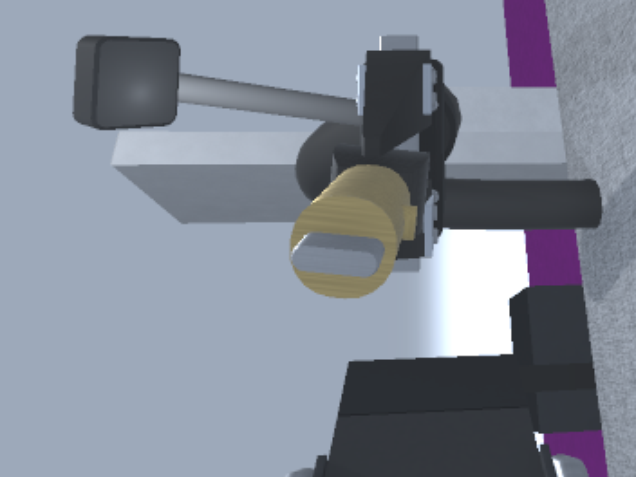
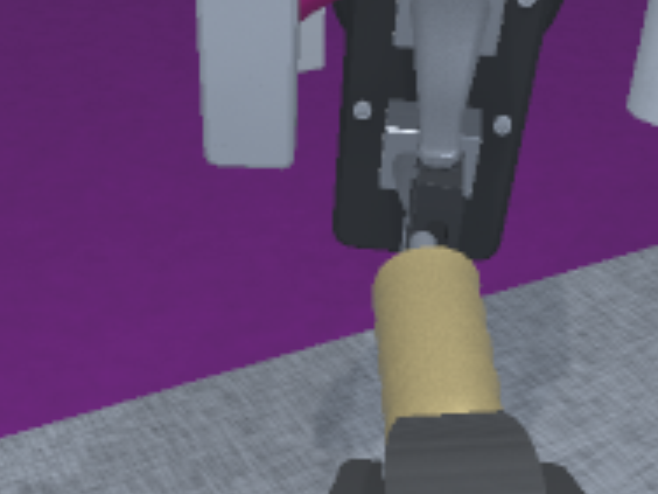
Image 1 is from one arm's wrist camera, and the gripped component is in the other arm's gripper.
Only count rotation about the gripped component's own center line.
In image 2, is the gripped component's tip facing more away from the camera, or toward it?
Away
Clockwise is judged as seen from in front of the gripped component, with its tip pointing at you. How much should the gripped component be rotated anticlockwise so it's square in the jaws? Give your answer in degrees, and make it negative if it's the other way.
7
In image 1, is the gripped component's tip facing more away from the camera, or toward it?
Toward
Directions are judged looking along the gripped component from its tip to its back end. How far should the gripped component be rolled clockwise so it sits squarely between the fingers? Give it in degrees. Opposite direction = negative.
-7
